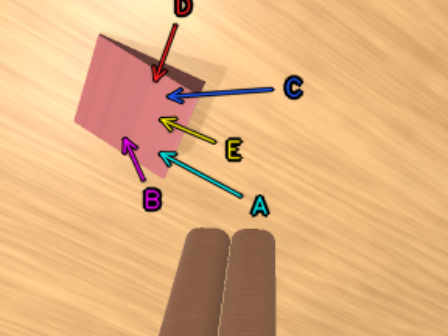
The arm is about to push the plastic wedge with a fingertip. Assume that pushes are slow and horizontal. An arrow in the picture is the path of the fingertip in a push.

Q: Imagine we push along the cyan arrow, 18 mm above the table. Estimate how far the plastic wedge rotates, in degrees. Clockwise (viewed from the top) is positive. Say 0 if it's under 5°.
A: 22

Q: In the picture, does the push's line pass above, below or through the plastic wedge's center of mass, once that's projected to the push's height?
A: Below it

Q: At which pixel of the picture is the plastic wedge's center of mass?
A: [148, 112]

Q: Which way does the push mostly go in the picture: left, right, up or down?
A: left

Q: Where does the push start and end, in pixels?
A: From [240, 196] to [161, 153]
